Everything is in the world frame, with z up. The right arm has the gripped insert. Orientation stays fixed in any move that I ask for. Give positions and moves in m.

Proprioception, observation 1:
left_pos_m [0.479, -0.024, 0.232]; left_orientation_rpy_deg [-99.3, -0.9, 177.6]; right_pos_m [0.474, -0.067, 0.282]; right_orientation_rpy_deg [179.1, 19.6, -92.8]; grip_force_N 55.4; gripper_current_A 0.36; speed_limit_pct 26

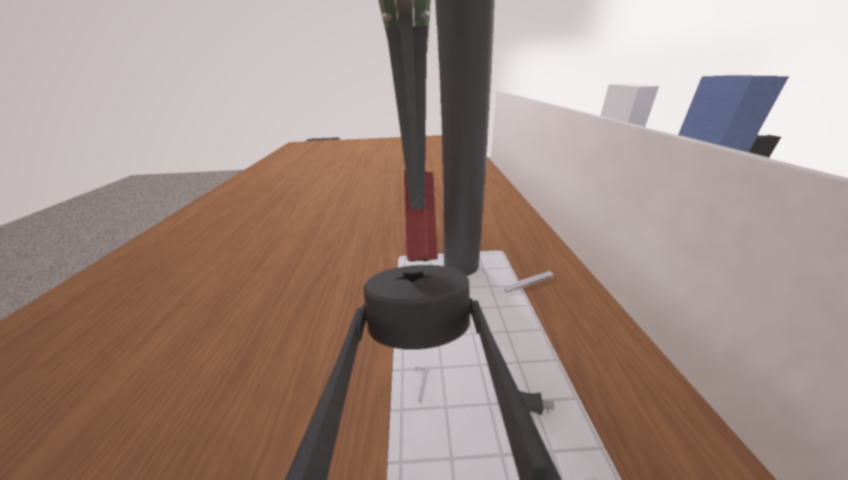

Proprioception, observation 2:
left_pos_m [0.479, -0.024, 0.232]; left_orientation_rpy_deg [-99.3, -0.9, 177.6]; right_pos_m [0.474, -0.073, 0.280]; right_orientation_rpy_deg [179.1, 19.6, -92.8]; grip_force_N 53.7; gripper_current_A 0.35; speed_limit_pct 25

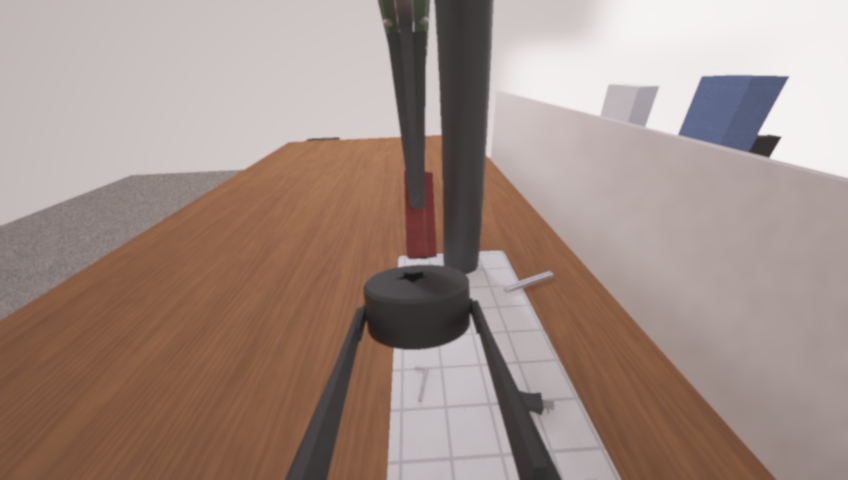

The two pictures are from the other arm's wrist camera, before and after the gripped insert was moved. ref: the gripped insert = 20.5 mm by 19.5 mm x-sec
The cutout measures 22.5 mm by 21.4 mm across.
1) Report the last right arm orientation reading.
[179.1, 19.6, -92.8]

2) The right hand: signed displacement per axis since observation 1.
[0.000, -0.006, -0.002]

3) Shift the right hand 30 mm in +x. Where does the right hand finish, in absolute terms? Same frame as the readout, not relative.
[0.504, -0.073, 0.280]
